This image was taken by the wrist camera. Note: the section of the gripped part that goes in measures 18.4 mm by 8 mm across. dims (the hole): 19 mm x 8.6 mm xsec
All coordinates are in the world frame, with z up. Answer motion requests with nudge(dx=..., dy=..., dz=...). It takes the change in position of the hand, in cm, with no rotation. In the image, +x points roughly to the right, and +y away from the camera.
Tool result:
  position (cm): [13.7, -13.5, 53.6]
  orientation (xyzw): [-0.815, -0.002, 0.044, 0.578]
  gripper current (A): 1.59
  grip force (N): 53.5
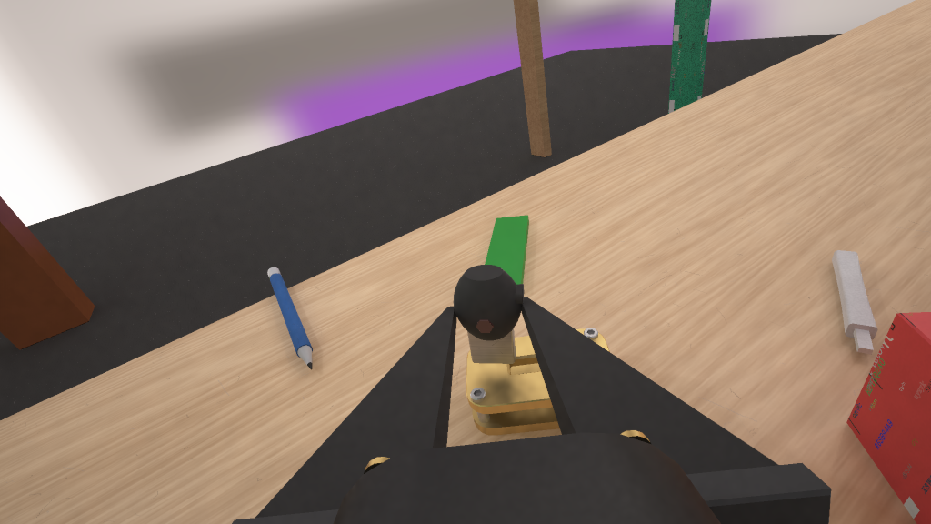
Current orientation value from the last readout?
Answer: [-0.815, -0.002, 0.044, 0.578]
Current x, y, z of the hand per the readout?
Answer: [13.7, -13.5, 53.6]
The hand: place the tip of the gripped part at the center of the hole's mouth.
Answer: nudge(dx=1.5, dy=0.1, dz=-0.8)
